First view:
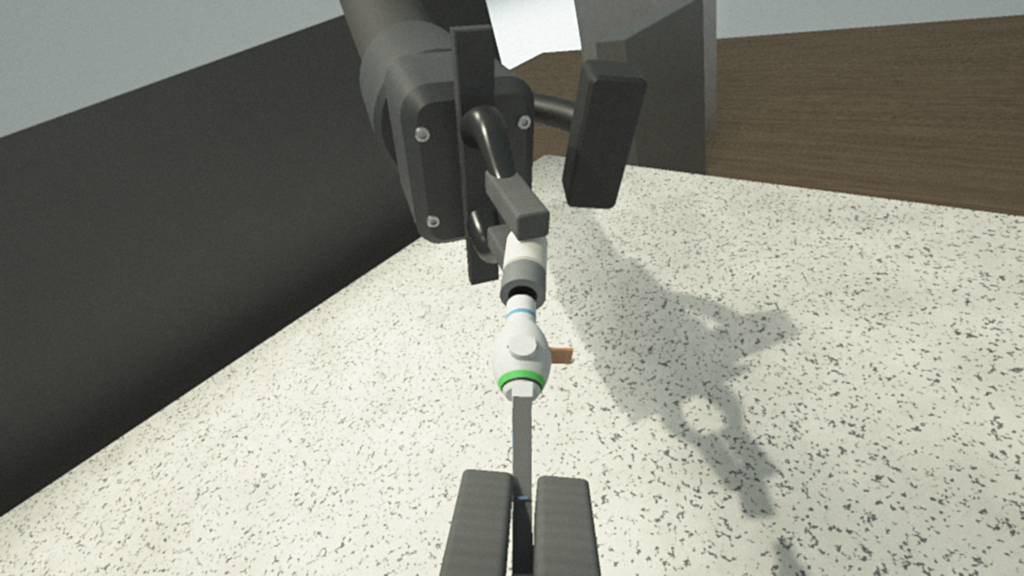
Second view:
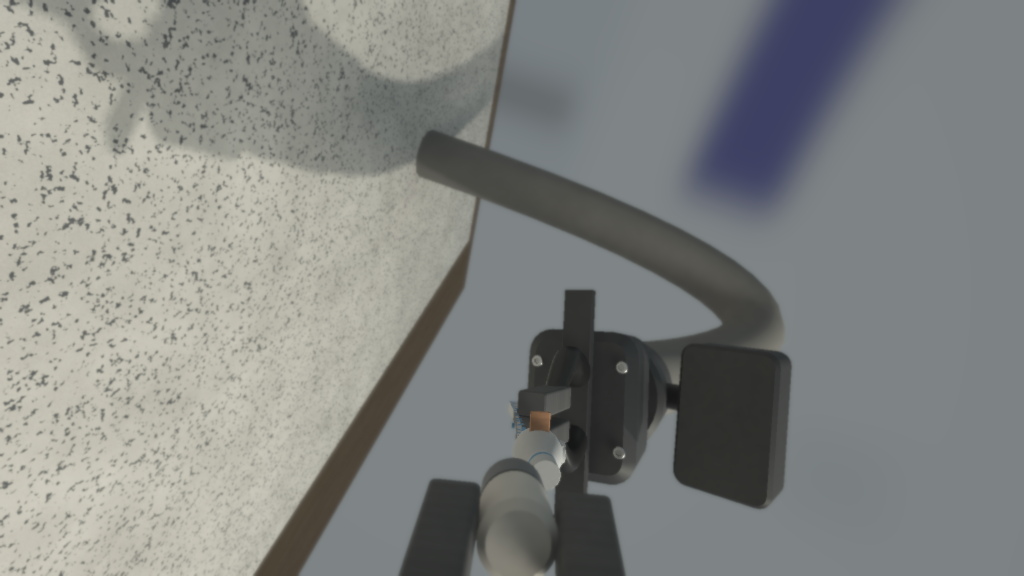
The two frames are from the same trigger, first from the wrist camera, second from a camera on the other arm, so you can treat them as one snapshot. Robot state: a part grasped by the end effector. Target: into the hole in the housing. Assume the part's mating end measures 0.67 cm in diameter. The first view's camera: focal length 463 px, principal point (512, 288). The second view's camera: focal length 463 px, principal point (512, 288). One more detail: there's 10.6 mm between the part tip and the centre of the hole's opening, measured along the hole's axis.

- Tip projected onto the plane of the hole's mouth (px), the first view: (524, 274)
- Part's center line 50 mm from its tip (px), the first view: (521, 541)
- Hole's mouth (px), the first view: (522, 296)
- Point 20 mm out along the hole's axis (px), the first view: (517, 357)
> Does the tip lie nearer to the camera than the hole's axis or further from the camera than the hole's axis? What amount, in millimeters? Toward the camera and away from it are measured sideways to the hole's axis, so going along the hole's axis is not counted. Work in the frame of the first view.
Nearer, 7.6 mm
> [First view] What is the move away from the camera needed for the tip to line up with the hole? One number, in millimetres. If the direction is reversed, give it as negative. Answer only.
7.6
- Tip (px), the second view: (545, 475)
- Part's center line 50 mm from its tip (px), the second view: (525, 419)
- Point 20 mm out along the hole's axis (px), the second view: (509, 462)
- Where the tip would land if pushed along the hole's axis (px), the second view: (551, 491)
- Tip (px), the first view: (521, 304)
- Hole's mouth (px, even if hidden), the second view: (512, 489)
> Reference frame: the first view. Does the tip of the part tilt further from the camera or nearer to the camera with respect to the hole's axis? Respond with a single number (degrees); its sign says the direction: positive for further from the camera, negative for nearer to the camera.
-1
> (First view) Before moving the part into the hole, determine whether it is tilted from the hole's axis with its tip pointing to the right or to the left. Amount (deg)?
Left, 4 deg
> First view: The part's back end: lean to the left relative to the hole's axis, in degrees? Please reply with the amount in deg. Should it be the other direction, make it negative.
-4
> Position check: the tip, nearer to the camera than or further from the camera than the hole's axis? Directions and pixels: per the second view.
Further
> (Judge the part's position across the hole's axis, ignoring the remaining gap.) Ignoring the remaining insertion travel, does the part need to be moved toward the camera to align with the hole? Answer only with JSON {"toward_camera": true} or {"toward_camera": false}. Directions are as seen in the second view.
{"toward_camera": true}
